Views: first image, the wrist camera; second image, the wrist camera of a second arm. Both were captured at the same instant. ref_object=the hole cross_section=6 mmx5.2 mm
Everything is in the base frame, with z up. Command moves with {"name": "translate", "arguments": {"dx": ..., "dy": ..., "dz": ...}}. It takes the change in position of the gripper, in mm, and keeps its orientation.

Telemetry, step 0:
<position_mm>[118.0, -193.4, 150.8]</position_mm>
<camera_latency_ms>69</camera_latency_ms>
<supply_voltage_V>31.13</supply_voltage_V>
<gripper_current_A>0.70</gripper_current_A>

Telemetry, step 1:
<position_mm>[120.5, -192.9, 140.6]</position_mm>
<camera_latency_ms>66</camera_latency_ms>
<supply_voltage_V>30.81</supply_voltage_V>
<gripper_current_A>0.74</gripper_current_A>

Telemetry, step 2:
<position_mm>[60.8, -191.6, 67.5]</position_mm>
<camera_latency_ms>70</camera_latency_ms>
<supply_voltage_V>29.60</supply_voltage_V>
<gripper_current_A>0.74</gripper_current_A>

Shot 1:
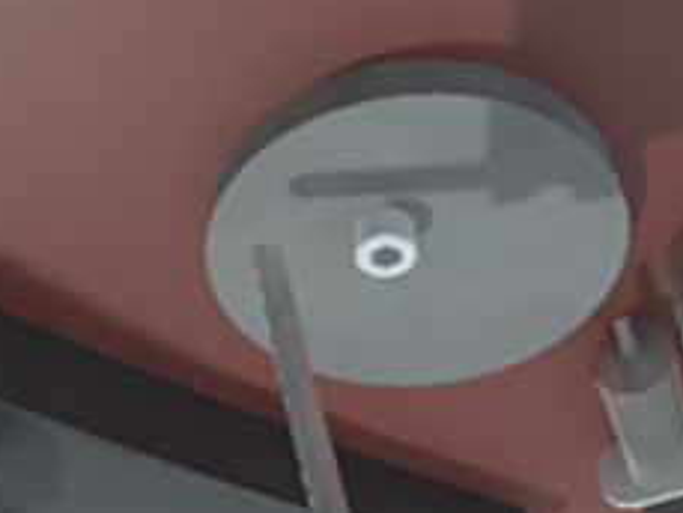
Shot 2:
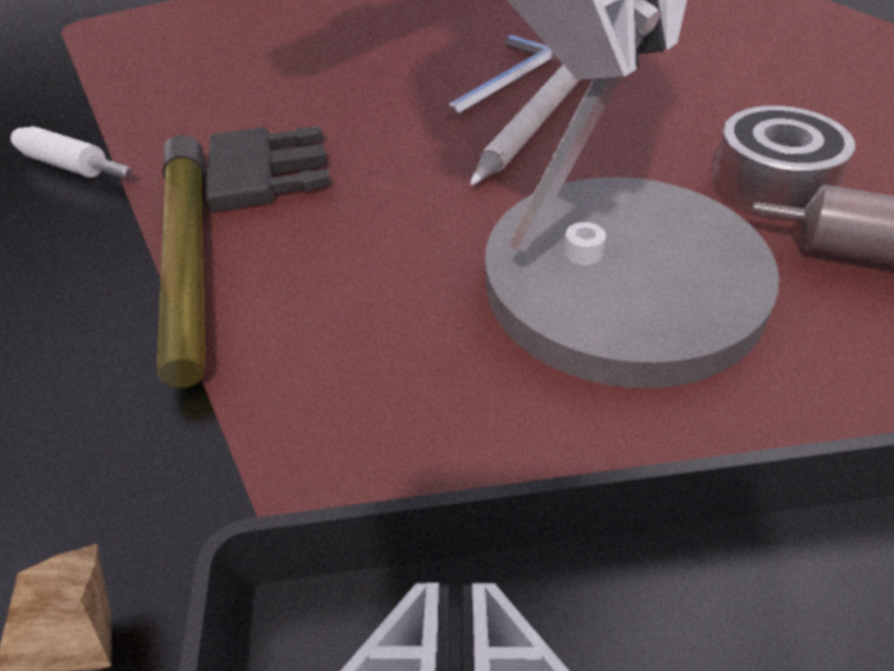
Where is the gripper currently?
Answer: [60.8, -191.6, 67.5]

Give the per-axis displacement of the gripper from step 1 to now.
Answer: [-59.7, 1.3, -73.1]

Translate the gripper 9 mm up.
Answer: {"name": "translate", "arguments": {"dx": 0.0, "dy": 0.0, "dz": 9.0}}
